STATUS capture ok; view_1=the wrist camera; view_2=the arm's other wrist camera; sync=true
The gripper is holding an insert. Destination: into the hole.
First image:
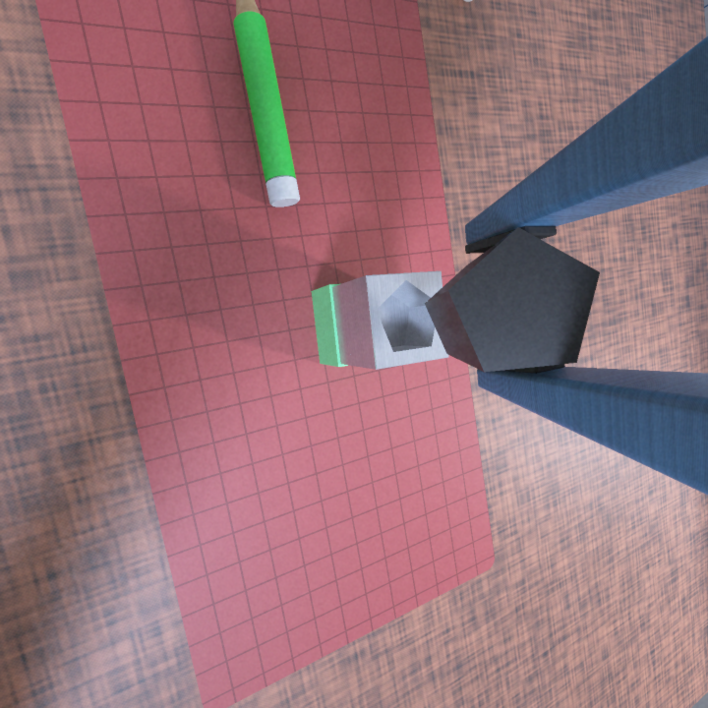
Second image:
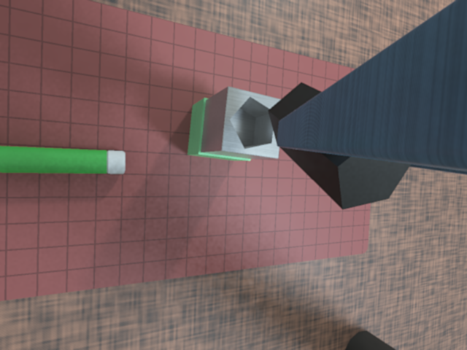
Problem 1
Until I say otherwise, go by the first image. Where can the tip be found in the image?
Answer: [471, 312]

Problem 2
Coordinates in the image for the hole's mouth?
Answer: [409, 318]

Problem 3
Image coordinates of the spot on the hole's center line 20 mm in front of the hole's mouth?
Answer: [434, 316]

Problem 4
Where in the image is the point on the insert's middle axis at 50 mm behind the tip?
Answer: [516, 306]

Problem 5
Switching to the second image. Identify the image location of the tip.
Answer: [297, 116]

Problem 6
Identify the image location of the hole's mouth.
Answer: [254, 124]

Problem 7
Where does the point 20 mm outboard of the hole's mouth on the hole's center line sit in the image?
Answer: [271, 120]

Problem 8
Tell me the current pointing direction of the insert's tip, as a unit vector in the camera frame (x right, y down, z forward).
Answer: [-0.30, -0.51, 0.81]

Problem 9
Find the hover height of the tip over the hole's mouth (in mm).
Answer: 45 mm

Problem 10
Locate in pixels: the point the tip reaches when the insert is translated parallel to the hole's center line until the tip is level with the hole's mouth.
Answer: [254, 126]

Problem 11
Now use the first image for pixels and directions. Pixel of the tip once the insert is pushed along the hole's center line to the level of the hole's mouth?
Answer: [406, 318]

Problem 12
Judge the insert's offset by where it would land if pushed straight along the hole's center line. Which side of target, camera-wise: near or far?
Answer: Near.

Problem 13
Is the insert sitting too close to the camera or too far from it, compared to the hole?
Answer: Too close

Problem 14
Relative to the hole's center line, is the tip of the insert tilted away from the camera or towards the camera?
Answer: Away

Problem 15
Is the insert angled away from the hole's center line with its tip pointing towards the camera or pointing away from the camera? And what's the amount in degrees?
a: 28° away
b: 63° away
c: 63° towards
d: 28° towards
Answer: a

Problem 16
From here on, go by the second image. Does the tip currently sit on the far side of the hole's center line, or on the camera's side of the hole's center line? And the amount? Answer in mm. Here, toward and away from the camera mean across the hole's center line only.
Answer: Camera's side, 1 mm
